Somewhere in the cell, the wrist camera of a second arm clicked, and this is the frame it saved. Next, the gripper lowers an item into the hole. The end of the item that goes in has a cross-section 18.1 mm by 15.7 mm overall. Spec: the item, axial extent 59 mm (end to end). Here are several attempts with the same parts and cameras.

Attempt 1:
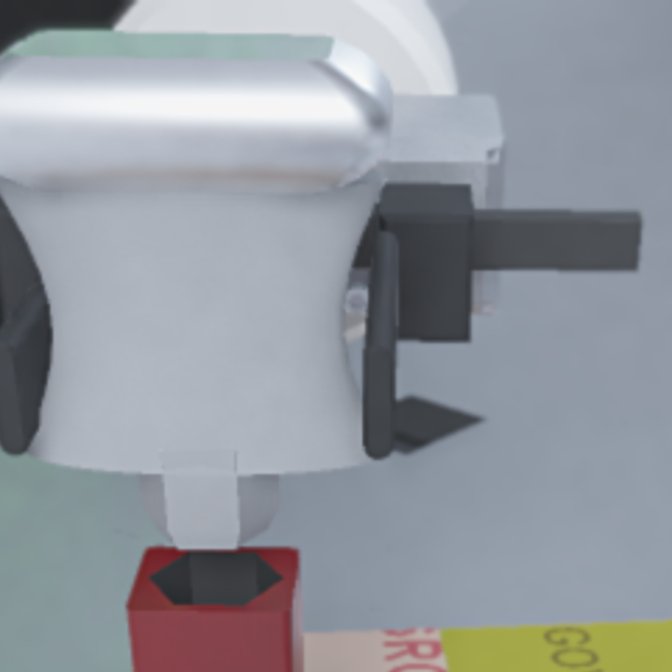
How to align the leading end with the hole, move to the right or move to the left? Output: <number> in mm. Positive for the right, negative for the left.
0.0
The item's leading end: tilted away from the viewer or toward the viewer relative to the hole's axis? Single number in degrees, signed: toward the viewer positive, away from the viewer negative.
0
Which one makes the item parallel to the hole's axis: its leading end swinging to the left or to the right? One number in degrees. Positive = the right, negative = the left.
0

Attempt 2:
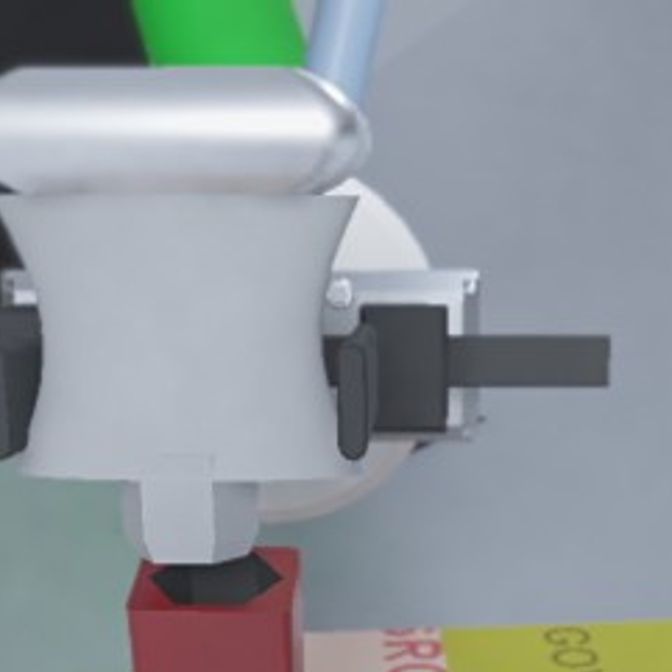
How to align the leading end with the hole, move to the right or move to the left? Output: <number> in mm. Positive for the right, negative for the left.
+2.9
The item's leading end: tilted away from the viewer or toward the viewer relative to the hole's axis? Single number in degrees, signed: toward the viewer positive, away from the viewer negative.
+15
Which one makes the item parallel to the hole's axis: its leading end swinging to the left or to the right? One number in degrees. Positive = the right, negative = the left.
+2
